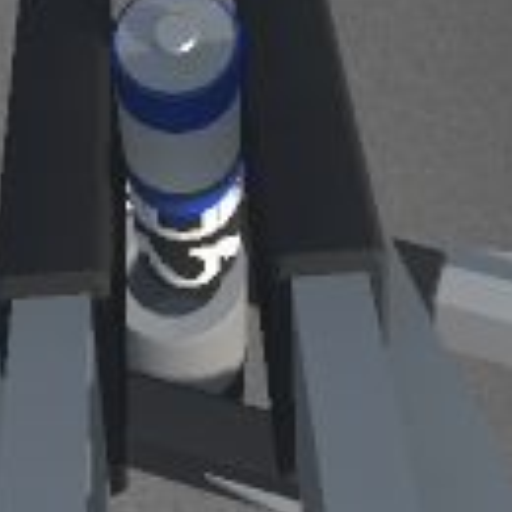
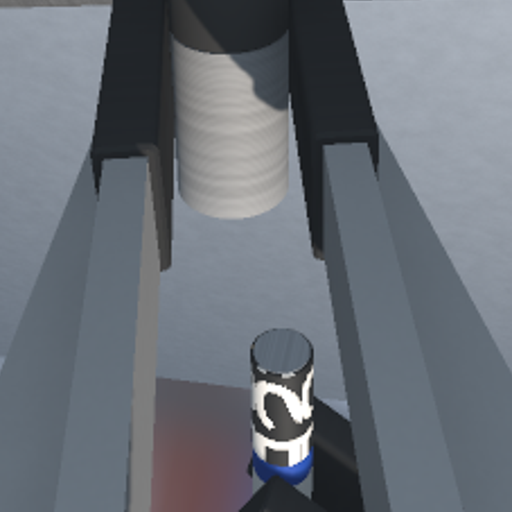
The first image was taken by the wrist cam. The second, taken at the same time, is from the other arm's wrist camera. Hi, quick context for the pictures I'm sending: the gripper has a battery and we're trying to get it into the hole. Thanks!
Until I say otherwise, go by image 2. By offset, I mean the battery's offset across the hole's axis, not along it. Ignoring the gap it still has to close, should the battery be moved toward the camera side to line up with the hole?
No
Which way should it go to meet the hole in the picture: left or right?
Left
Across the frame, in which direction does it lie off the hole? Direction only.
right
